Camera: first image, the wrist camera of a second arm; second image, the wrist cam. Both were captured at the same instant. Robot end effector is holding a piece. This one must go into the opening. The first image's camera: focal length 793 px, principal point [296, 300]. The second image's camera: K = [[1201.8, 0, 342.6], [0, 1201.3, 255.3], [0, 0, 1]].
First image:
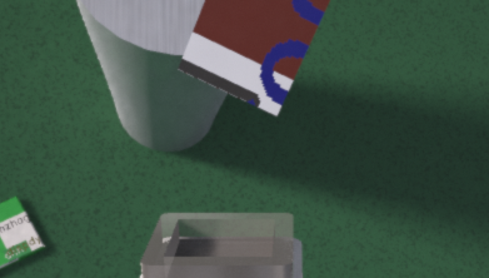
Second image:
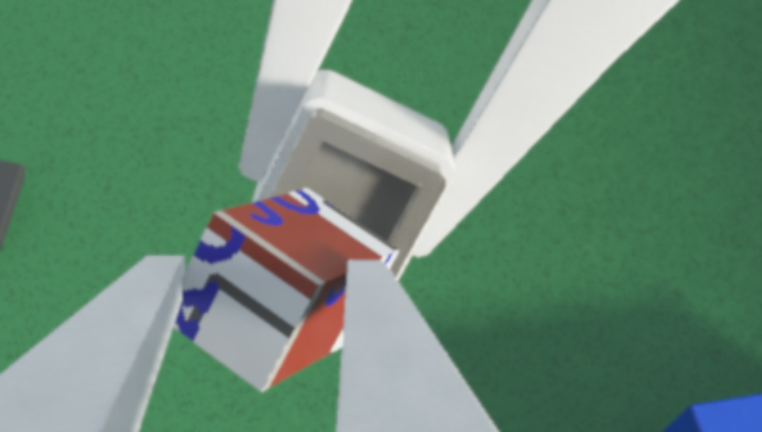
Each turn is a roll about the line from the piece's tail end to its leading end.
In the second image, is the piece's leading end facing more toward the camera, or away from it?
away
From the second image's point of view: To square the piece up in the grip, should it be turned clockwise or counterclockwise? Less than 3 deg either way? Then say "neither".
counterclockwise
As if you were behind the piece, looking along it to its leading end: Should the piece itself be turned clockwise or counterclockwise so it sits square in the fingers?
counterclockwise
